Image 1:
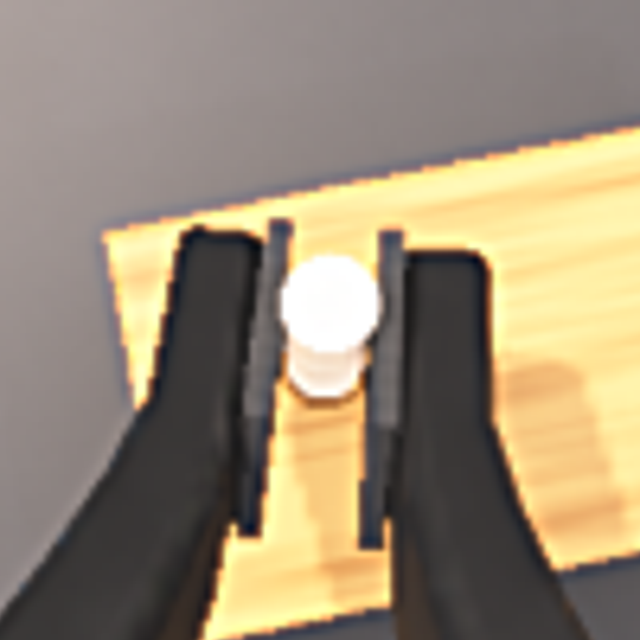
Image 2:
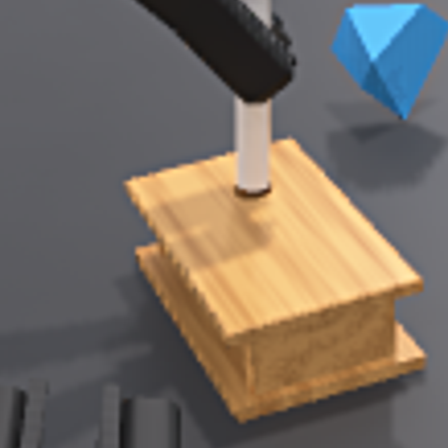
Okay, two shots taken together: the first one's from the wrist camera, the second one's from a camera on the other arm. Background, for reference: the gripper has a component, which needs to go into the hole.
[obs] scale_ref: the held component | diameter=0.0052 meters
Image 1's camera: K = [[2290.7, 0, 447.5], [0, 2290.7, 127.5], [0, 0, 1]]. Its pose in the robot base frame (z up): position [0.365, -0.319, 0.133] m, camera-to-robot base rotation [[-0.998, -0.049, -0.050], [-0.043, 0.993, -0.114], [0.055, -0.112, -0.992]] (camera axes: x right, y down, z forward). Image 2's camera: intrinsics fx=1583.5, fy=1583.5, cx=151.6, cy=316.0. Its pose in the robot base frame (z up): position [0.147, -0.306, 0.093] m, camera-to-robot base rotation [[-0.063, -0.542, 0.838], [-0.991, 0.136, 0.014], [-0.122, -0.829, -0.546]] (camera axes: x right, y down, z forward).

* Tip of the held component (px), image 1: (324, 360)
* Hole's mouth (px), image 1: (323, 362)
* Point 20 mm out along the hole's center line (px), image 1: (323, 359)
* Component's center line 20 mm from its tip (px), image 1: (327, 327)
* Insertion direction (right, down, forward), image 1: [-0.06, 0.11, 0.99]
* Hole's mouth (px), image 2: (252, 188)
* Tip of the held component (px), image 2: (253, 182)
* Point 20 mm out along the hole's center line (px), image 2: (241, 72)
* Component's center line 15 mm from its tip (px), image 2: (253, 95)
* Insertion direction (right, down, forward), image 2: [0.12, 0.83, 0.55]
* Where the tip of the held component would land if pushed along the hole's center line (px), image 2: (253, 188)
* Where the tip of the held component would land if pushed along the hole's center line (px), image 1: (324, 360)

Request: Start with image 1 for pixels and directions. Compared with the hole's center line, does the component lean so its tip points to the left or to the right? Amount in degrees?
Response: 0°

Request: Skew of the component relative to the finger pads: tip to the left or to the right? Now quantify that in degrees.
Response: 0°

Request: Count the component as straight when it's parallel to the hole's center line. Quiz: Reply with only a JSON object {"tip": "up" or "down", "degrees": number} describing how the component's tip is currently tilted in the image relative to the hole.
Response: {"tip": "down", "degrees": 5}

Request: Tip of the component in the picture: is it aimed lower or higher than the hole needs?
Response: lower
